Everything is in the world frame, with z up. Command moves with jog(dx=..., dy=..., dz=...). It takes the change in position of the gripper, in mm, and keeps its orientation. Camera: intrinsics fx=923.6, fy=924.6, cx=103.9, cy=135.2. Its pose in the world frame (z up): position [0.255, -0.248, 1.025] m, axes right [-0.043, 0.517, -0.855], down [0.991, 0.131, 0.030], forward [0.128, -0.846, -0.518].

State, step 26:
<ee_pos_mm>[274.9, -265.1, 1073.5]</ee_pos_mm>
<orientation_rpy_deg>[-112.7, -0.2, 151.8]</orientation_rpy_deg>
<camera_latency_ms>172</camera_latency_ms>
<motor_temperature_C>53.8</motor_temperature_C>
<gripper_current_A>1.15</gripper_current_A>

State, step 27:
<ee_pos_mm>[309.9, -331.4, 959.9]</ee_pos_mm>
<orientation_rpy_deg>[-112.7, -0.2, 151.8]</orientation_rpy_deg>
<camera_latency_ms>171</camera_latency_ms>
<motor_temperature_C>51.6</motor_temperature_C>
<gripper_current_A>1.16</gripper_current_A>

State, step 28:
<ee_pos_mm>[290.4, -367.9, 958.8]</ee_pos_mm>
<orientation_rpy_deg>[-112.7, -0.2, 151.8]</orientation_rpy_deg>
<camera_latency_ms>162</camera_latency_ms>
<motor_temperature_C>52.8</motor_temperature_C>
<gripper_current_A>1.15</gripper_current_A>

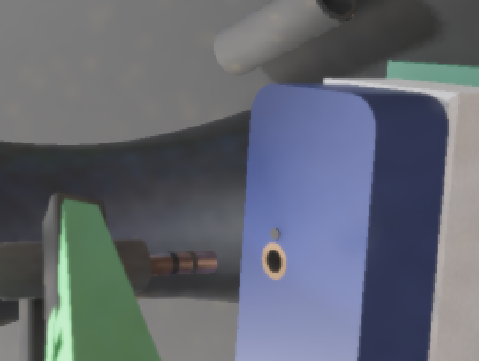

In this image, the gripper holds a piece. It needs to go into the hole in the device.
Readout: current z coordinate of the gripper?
958.8
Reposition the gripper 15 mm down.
jog(dx=0.0, dy=0.0, dz=-15.0)
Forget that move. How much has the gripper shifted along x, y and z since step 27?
[-19.5, -36.5, -1.1]
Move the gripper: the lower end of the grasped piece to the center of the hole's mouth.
jog(dx=2.1, dy=-2.5, dz=-15.1)
